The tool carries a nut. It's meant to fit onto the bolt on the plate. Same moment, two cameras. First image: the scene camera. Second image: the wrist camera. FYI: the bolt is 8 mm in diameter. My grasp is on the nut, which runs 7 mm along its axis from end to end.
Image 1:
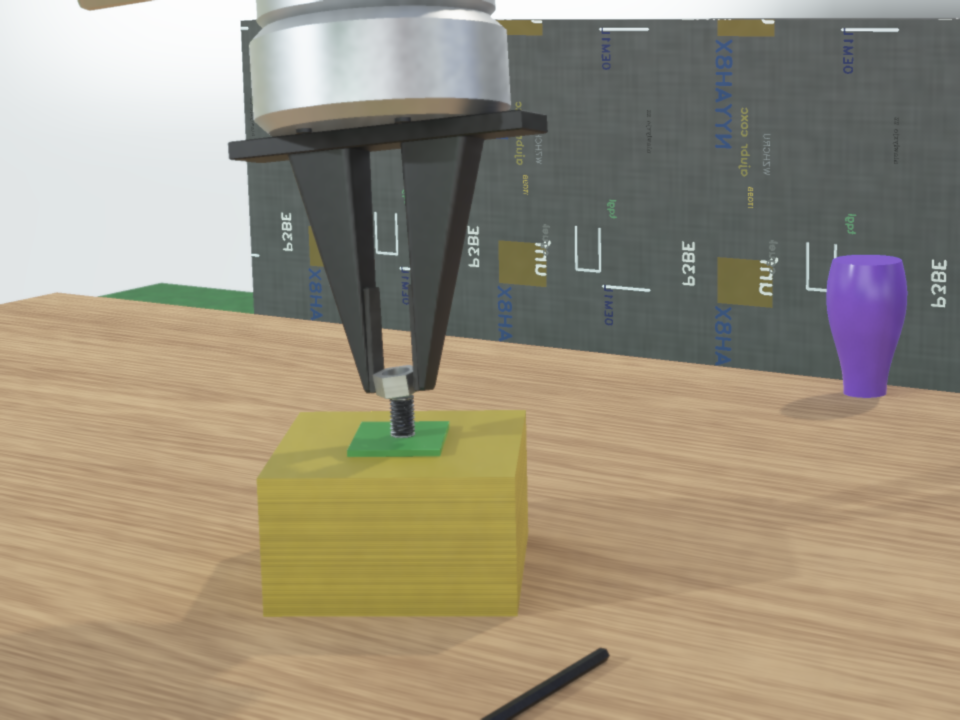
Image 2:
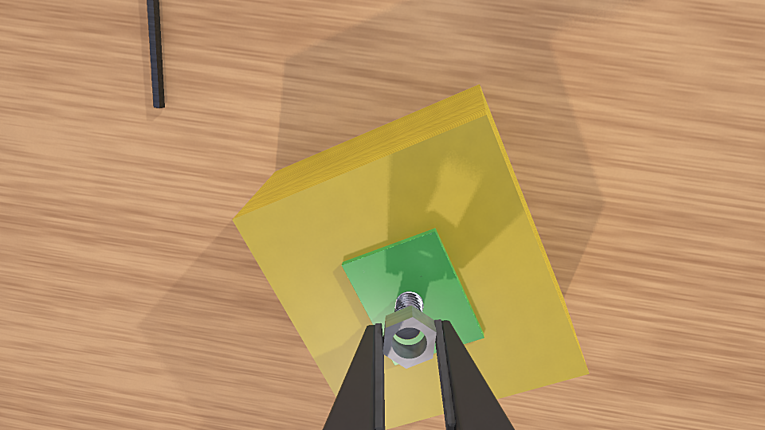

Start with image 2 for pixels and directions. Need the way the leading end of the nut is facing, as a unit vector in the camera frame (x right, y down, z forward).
[0.01, -0.30, 0.95]
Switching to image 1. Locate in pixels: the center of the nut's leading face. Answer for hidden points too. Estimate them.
[399, 392]
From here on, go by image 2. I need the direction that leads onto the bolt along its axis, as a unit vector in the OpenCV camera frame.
[0.11, -0.39, 0.91]
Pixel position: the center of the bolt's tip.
[406, 327]
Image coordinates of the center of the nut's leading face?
[408, 329]
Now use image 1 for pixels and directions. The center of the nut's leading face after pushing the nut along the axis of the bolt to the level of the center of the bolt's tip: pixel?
[399, 395]
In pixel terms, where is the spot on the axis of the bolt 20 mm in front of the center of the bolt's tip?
[399, 333]
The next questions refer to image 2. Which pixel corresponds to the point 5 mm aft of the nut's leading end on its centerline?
[409, 339]
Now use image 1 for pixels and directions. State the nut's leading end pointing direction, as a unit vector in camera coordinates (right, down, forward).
[0.16, 0.96, 0.24]
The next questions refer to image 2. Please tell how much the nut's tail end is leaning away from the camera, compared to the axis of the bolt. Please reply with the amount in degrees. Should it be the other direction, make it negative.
-6
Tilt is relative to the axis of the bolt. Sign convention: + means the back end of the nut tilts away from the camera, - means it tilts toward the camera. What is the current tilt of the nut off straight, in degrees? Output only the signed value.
-6
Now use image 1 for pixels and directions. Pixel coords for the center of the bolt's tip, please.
[401, 395]
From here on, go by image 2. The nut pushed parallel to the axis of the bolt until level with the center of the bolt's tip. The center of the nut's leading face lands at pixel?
[408, 327]
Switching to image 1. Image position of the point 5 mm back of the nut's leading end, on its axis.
[396, 377]
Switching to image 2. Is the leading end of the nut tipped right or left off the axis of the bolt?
Left
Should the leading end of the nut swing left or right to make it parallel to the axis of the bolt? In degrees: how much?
Right, 5°
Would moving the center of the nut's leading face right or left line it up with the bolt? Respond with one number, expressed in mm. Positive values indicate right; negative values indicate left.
-0.6
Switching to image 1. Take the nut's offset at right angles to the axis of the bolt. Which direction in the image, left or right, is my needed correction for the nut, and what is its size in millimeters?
Right, 0.6 mm
